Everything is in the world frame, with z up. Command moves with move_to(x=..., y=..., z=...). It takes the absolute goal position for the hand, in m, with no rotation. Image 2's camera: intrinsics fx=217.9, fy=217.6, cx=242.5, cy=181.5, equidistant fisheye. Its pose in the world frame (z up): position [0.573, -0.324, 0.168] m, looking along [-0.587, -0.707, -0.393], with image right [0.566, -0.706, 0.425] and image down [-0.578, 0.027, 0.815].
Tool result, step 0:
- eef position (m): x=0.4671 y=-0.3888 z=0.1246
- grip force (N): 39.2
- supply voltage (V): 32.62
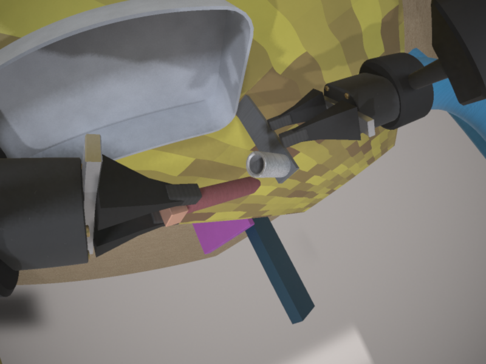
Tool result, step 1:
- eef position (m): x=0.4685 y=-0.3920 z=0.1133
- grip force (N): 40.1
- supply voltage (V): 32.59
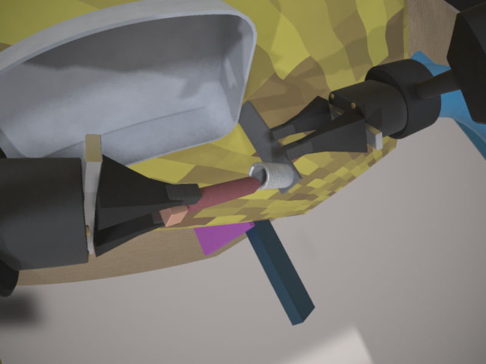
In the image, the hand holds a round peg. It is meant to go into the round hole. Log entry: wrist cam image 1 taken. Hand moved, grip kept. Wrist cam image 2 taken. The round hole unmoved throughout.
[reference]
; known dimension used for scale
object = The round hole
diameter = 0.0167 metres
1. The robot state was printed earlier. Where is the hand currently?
x=0.4685 y=-0.3920 z=0.1133
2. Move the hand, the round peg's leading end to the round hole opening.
move_to(x=0.4688, y=-0.3966, z=0.1063)
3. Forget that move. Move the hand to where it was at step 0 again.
move_to(x=0.4671, y=-0.3888, z=0.1246)
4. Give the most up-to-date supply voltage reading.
32.59 V
